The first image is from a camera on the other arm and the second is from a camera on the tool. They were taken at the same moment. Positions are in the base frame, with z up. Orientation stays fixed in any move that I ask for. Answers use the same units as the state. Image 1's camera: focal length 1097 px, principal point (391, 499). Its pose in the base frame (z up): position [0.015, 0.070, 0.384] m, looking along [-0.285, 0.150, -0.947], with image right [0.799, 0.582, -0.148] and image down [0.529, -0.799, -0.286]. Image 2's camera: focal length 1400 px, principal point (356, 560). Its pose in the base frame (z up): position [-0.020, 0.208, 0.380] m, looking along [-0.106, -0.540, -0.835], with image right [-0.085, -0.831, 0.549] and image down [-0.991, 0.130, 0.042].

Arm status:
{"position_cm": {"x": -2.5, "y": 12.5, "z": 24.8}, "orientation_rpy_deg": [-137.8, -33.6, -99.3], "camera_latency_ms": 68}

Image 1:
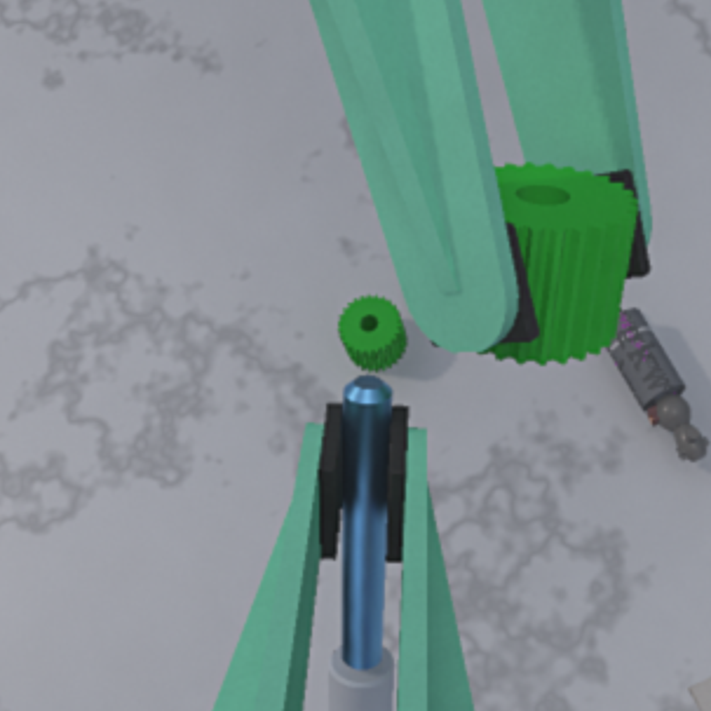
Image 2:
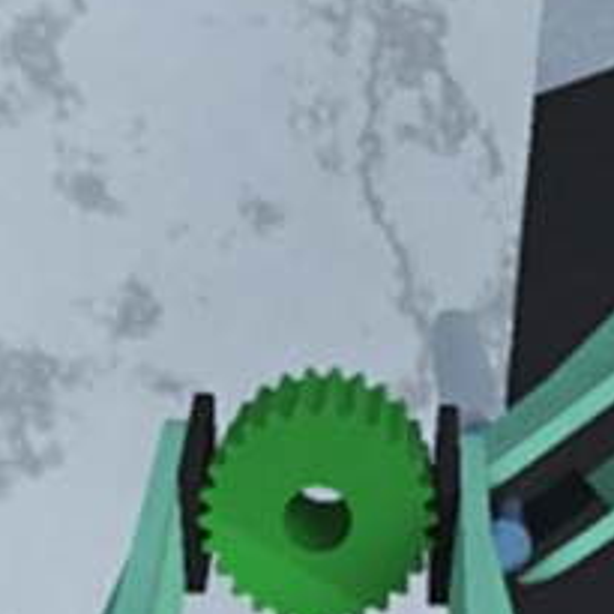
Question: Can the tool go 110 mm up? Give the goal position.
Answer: {"x": -2.5, "y": 12.5, "z": 35.8}
